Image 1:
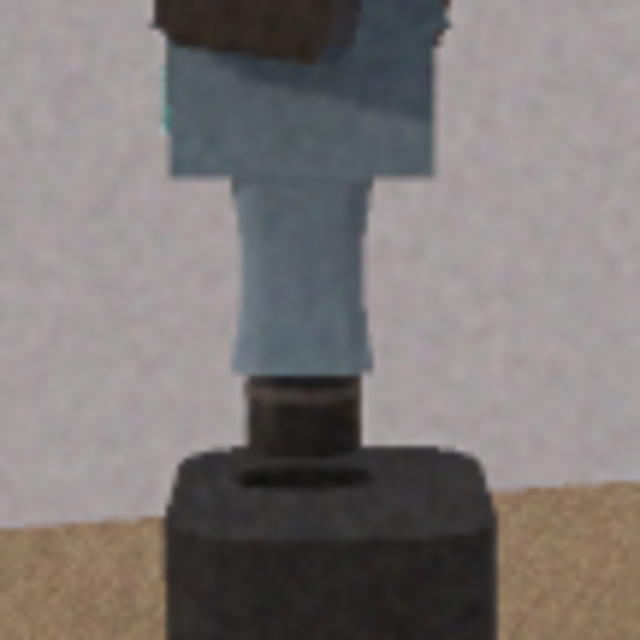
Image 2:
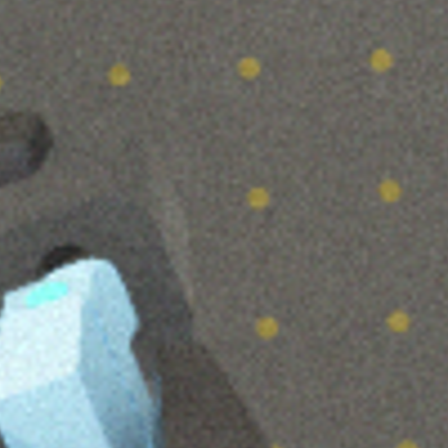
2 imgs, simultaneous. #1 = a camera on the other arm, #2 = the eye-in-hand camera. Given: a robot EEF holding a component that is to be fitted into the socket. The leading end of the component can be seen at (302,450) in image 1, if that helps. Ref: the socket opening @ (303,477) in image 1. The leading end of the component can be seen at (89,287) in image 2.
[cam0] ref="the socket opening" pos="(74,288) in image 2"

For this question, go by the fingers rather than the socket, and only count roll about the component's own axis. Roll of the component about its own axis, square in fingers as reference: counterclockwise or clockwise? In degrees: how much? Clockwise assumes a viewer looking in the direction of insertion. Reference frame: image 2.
21 degrees counterclockwise
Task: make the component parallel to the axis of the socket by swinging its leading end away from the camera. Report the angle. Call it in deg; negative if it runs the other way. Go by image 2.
0
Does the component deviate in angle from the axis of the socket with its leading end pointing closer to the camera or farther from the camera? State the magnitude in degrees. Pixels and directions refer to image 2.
0 degrees
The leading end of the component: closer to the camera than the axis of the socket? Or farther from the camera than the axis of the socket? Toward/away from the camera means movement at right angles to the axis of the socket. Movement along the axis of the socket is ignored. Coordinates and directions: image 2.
closer
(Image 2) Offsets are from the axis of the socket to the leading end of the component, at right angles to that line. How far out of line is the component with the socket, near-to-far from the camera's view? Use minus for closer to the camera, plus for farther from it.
-1.0 mm
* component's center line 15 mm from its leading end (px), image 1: (302,261)
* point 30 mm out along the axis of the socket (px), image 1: (301,93)
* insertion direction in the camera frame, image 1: [0.00, 1.00, 0.10]
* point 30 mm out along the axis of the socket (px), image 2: (63,391)
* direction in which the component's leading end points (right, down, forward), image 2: [0.03, -0.16, 0.99]
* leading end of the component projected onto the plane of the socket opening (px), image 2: (90,282)
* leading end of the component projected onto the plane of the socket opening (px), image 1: (302,471)
